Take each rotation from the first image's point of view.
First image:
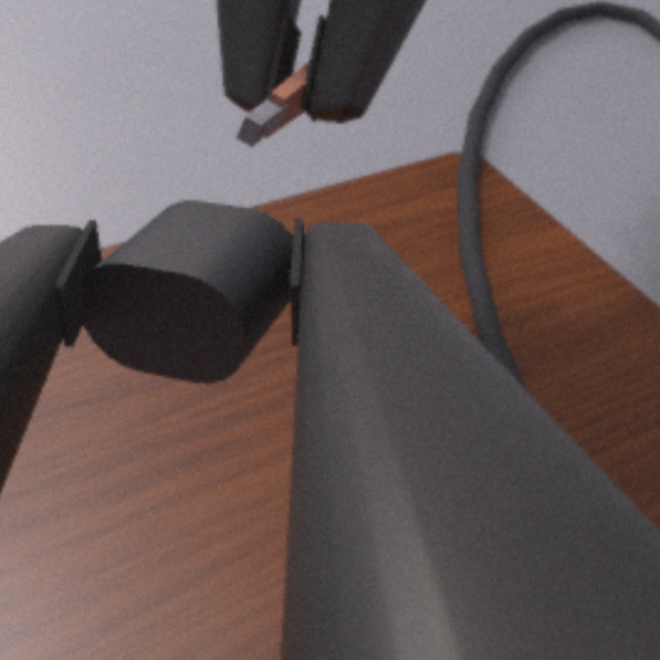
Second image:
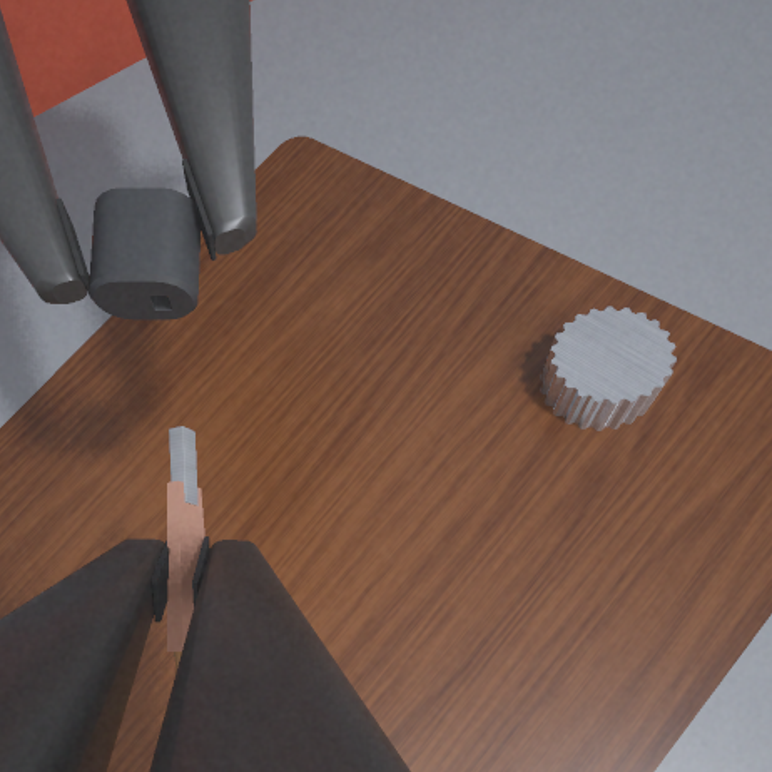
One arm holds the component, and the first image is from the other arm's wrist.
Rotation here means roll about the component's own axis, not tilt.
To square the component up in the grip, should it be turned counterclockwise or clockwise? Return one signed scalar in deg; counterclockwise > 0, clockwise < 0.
25

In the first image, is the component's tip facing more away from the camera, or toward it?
toward
